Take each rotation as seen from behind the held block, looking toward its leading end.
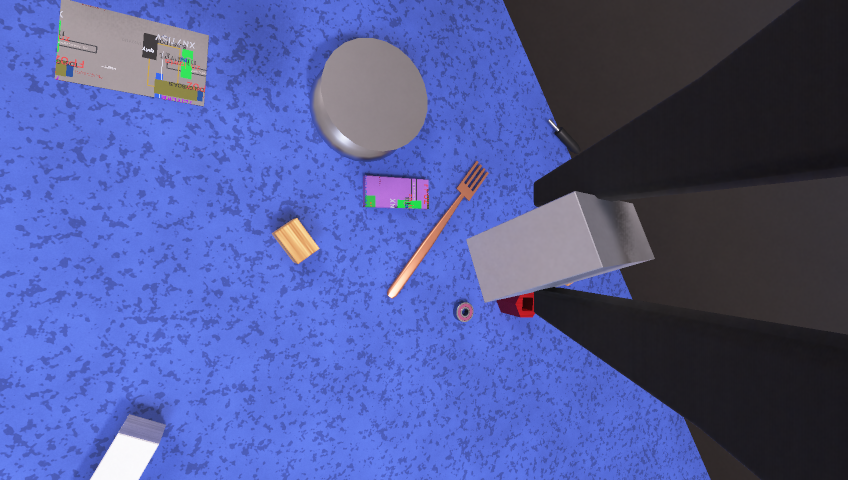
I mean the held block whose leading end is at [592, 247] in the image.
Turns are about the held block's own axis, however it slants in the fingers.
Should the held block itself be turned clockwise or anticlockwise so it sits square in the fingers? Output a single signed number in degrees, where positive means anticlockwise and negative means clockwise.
-20
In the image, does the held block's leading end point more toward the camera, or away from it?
Away
